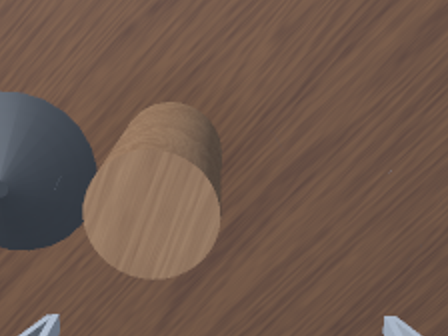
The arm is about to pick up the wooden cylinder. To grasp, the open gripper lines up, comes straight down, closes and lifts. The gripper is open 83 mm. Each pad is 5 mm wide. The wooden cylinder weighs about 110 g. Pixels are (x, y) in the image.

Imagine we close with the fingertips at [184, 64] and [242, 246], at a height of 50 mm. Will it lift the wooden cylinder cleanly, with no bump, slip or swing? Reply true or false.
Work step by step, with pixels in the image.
Way in: clear.
The fingers overlap it by 49 mm from their tips.
They only catch its edge, so the first finger pushes it aside.
Answer: false
